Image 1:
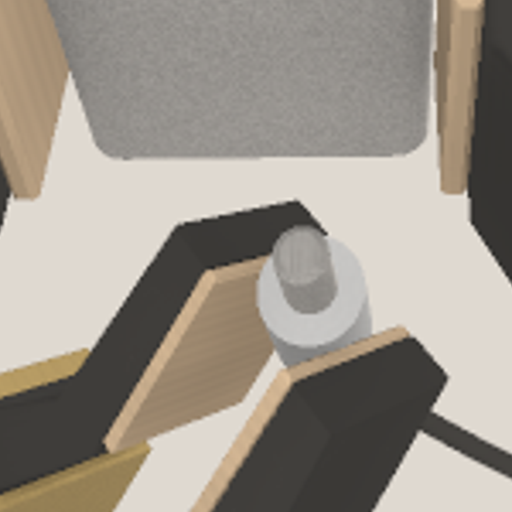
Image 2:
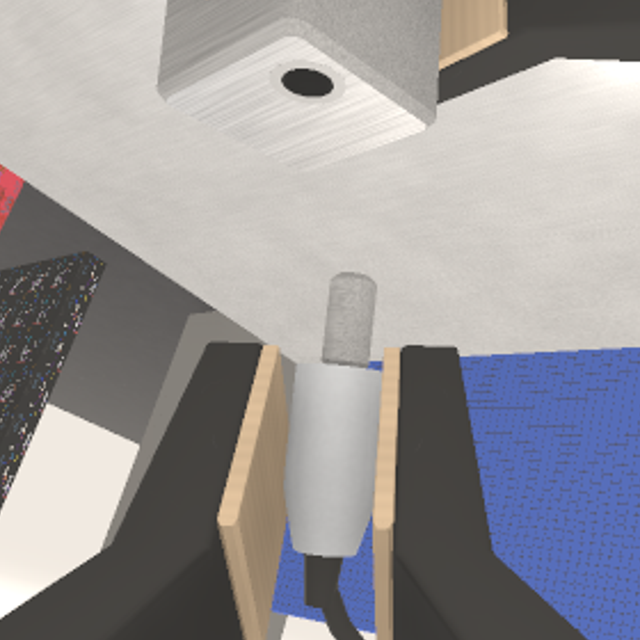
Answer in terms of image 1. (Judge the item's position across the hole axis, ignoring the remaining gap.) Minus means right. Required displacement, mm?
5.4 mm

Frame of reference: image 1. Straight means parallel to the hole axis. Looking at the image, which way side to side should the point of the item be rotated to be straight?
Right

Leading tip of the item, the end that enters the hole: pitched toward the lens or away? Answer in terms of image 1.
Toward the lens

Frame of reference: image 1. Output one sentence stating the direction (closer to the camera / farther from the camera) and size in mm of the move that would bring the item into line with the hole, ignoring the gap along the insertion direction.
Move it 4.9 mm farther from the camera.

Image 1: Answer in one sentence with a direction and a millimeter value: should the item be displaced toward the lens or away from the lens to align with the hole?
It should be displaced 4.9 mm away from the lens.

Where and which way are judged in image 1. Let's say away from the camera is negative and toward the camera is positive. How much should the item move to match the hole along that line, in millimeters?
-4.9 mm
